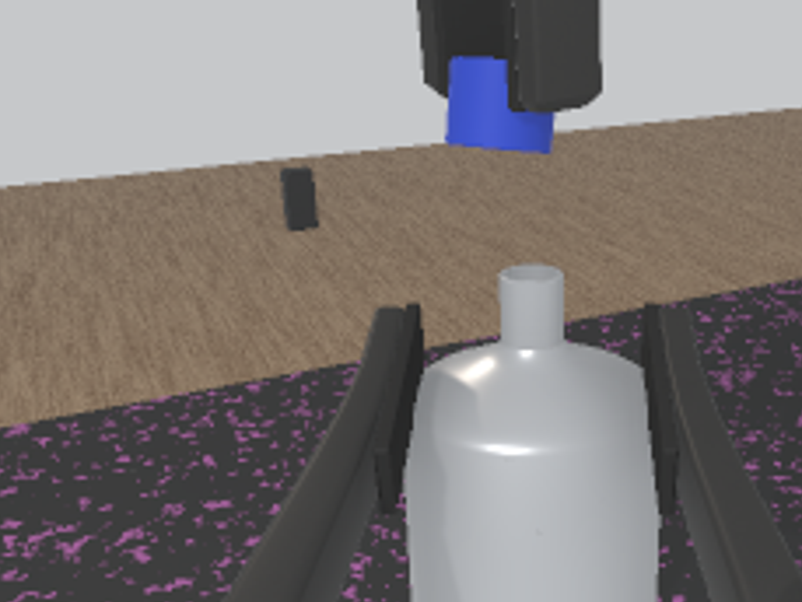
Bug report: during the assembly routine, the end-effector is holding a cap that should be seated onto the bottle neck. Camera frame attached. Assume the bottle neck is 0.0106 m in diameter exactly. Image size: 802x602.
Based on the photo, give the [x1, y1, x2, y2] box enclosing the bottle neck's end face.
[499, 264, 563, 282]

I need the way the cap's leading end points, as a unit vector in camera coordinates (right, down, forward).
[-0.09, 0.98, 0.18]

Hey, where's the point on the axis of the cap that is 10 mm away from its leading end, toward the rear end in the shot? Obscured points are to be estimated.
[503, 84]

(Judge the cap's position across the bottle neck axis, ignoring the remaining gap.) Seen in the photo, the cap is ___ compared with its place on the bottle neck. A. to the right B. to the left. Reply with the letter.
B

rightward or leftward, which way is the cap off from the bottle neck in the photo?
leftward

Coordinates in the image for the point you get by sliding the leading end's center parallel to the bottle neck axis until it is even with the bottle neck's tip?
[500, 272]

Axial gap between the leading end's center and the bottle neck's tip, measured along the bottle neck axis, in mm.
21 mm

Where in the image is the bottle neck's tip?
[531, 273]

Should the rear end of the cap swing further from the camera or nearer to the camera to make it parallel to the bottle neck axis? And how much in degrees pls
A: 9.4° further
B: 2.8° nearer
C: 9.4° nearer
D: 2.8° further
C

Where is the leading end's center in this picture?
[498, 148]
